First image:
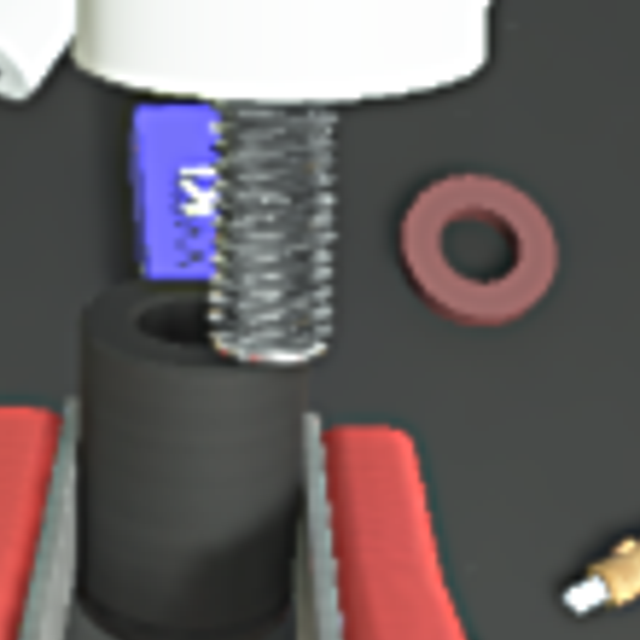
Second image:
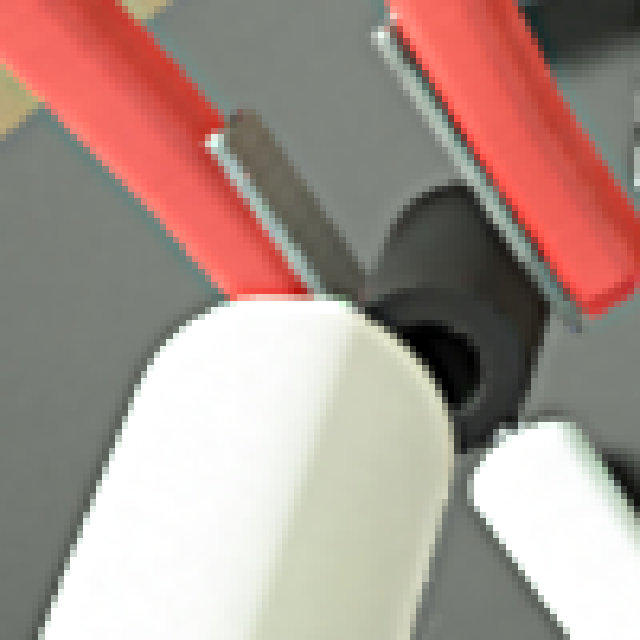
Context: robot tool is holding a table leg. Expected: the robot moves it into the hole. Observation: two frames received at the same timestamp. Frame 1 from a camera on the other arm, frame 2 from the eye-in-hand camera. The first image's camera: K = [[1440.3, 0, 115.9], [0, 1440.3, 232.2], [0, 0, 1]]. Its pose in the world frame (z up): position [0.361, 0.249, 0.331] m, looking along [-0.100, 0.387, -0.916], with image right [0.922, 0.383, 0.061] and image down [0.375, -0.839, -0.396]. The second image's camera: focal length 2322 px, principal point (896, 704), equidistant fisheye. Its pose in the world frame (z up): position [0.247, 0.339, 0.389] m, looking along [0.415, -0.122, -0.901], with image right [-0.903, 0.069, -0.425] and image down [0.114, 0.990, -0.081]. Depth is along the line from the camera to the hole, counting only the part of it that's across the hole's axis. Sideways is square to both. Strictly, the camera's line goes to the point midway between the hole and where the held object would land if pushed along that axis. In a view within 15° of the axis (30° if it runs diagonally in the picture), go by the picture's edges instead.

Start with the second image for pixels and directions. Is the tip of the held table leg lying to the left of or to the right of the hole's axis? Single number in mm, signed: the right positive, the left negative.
-9.0
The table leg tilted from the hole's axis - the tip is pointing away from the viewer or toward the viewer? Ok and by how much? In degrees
1° away
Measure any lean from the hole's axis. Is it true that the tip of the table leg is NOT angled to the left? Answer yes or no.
no
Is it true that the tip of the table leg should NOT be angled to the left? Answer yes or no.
yes
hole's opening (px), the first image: (196, 317)
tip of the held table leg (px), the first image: (270, 340)
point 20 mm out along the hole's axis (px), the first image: (209, 42)
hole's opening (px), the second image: (432, 371)
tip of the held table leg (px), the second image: (329, 340)
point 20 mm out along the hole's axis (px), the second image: (391, 485)
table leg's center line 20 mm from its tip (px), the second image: (291, 452)
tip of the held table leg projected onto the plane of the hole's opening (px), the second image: (334, 329)
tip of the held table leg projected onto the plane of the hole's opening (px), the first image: (268, 368)
